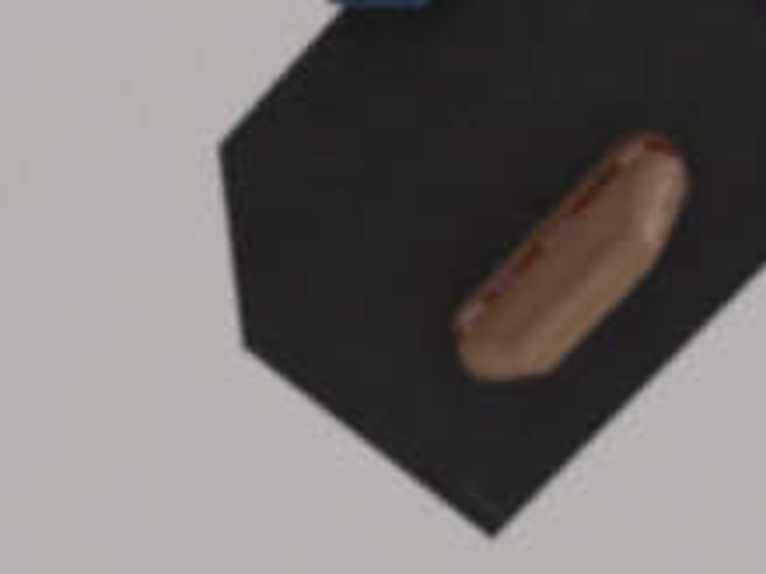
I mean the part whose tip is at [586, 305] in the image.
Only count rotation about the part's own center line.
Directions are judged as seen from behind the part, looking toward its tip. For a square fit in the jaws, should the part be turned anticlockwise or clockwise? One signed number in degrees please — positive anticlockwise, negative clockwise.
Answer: 4

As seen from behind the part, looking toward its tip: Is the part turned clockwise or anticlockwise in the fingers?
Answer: Clockwise

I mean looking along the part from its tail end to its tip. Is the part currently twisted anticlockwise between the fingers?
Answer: No
